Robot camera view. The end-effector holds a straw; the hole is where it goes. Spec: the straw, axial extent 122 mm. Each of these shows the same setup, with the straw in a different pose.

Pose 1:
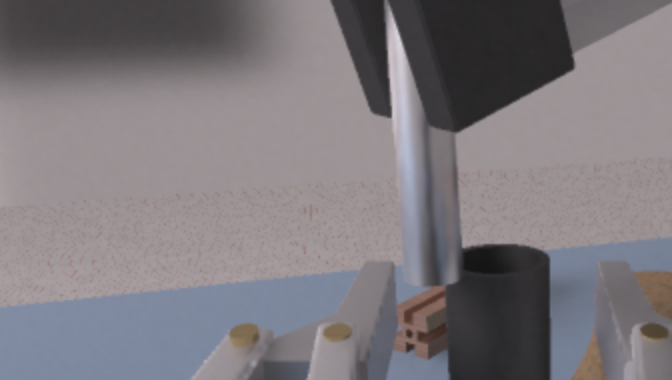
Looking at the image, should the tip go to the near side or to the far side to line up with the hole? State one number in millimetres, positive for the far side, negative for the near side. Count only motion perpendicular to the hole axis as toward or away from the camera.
9

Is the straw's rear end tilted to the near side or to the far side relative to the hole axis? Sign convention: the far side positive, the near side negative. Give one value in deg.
2

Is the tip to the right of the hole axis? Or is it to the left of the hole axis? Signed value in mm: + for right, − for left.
-11

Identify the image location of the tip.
(434, 277)

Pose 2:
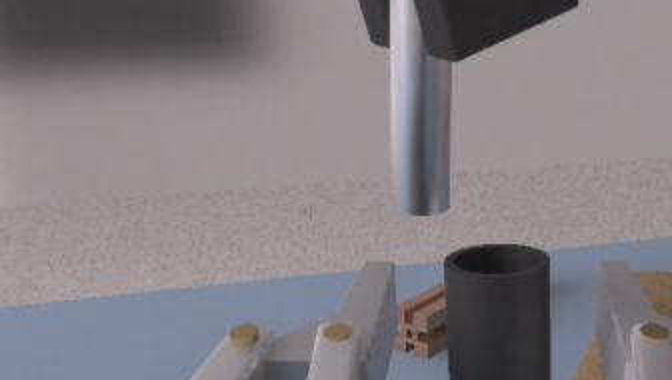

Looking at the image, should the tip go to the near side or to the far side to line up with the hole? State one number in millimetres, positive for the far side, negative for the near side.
5

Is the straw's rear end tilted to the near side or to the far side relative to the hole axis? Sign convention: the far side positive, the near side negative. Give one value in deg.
-5

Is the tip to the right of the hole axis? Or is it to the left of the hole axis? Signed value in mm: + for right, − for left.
-13

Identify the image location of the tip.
(420, 206)

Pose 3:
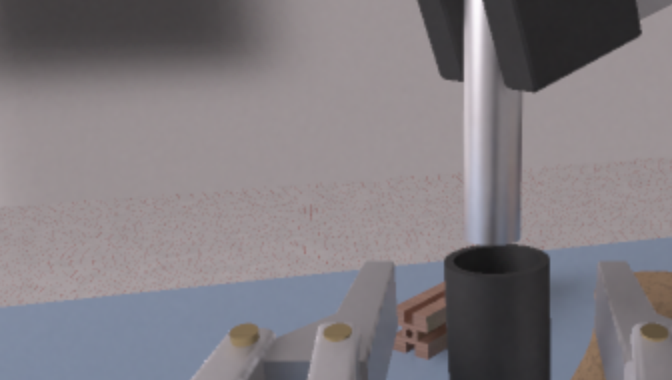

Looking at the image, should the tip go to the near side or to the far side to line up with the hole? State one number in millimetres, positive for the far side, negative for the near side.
4

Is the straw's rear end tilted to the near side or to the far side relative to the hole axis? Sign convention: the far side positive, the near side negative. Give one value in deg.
4

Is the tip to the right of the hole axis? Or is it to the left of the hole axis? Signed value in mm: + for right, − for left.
-1

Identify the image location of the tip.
(491, 238)
